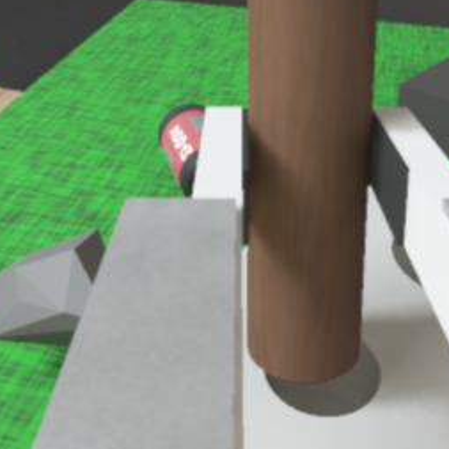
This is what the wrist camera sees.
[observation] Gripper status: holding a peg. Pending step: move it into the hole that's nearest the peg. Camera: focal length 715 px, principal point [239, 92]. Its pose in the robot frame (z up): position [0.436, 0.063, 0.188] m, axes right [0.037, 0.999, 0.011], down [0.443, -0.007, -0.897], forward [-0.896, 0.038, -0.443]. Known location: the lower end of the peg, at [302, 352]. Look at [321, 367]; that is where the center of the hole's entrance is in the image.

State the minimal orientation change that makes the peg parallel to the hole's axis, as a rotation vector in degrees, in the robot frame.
[0, 11, 0]

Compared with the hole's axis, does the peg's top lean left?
yes

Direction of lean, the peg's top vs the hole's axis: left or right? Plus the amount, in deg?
2 degrees left

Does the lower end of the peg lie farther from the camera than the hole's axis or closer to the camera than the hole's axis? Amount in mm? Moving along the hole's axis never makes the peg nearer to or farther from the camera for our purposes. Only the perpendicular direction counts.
1 mm farther

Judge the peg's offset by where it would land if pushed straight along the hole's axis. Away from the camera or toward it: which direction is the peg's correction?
Toward the camera.

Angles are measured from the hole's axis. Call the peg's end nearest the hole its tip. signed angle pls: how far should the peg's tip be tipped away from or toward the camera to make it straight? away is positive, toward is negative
+11°

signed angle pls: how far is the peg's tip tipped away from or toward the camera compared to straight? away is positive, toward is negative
-11°

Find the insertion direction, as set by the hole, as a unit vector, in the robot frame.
[0.00, 0.00, -1.00]

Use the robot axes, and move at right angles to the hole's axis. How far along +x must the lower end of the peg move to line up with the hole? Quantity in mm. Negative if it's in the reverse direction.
2
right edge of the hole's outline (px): [380, 375]
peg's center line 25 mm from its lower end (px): [305, 268]
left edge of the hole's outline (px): [263, 360]
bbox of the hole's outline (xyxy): [263, 325, 380, 417]
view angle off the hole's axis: 43 degrees
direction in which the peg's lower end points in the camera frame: [0.00, 0.96, 0.27]
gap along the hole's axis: 4 mm
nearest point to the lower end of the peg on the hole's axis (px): [322, 357]
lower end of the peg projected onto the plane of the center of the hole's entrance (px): [302, 362]
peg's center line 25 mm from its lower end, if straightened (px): [307, 279]
